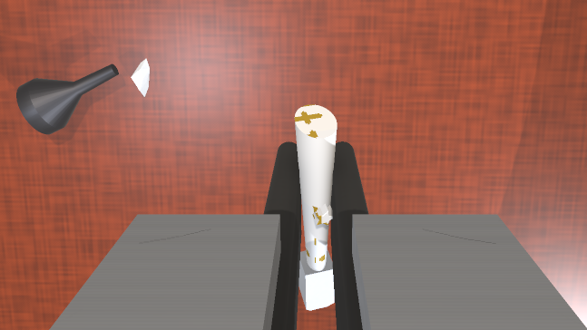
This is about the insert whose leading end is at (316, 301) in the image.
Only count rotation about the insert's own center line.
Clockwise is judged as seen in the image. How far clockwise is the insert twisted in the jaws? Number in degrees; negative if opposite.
-16

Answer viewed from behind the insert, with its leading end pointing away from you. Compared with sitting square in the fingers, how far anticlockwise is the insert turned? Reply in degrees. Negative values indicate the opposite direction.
16
